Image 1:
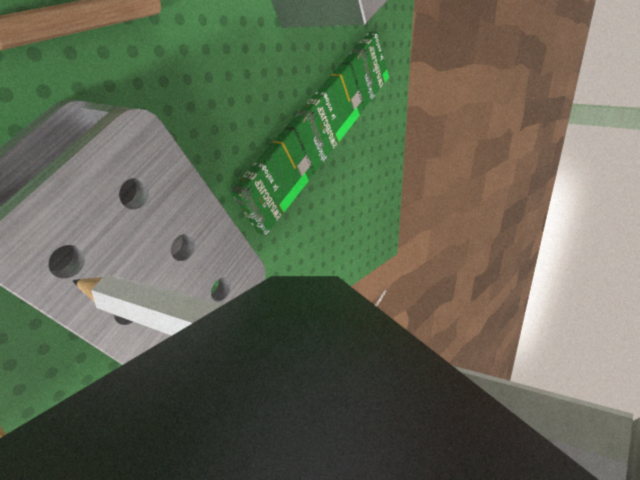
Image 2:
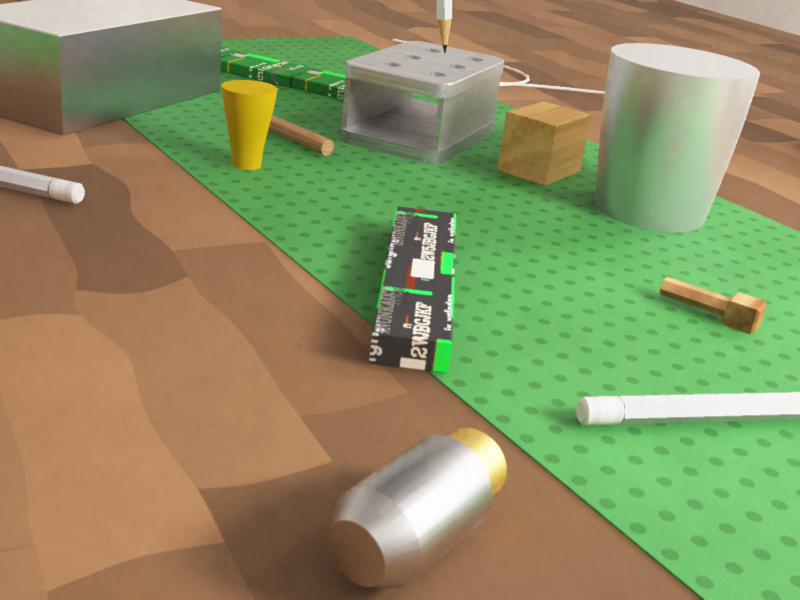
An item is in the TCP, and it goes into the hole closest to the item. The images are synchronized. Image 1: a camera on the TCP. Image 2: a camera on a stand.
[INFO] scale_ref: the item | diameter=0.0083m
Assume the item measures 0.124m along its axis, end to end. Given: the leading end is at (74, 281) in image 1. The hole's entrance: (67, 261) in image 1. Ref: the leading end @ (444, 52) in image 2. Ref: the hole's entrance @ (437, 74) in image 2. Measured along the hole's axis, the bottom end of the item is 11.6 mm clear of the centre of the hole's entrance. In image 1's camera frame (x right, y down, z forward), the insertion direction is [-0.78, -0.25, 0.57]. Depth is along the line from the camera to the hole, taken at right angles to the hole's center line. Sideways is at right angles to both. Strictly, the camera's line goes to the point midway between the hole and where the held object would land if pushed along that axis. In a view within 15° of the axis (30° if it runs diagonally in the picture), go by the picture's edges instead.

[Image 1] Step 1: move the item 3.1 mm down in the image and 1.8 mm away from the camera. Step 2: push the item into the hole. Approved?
No. That move goes the wrong way. Swing the item's back end 7° down in the image and 6° away from the camera, pivoting on its leading end. Shift the item 3.1 mm up in the image and 1.8 mm away from the camera. Then guide it straight in.
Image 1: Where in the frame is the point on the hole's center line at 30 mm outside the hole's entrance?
(128, 298)
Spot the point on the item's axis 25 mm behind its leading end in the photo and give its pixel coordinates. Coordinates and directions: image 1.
(129, 298)
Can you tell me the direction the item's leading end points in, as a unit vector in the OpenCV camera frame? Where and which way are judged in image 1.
[-0.79, -0.09, 0.60]
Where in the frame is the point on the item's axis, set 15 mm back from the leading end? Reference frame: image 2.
(444, 22)
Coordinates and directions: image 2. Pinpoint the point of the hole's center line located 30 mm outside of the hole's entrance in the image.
(445, 13)
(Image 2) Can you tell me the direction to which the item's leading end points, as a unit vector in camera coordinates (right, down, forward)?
[0.04, 0.87, 0.49]
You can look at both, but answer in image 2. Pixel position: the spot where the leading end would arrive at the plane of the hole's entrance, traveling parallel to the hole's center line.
(442, 76)
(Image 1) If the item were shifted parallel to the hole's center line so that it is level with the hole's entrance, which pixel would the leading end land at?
(53, 267)
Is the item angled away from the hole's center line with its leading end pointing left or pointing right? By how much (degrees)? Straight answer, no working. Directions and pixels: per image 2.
right, 8°
